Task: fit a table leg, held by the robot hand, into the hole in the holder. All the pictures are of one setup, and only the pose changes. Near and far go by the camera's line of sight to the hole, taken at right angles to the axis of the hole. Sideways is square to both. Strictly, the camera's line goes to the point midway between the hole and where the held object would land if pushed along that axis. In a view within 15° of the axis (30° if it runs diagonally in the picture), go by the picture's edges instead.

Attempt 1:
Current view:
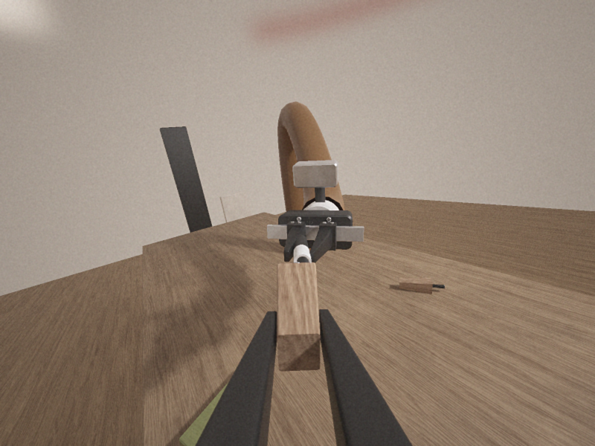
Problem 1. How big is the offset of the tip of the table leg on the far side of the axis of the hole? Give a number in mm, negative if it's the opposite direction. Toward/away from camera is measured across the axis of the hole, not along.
0.0
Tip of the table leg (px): (296, 267)

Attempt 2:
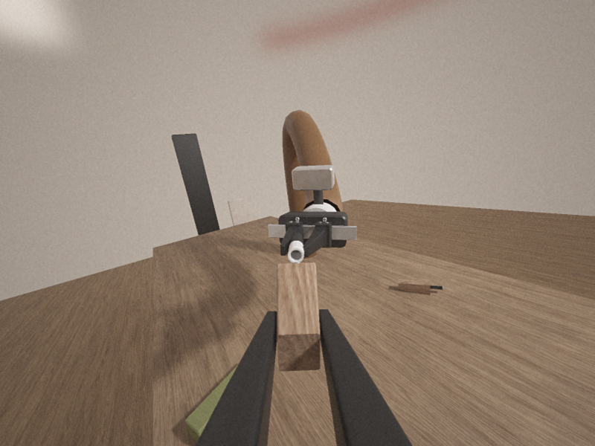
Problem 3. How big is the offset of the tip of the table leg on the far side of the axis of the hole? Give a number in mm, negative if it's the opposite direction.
-1.2
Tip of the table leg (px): (296, 267)

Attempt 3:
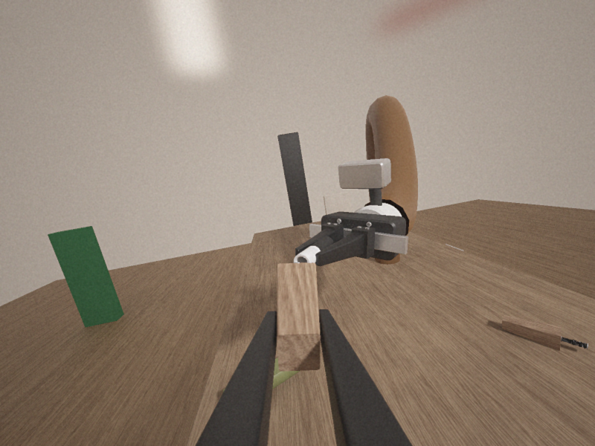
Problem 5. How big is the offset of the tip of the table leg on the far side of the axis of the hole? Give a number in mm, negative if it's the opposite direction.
0.0
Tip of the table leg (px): (296, 267)

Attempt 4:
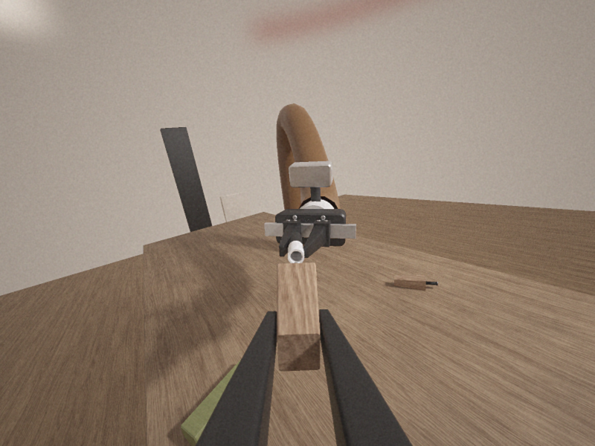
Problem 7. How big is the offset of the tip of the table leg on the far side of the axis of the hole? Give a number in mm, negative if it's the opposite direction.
0.0
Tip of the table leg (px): (296, 267)
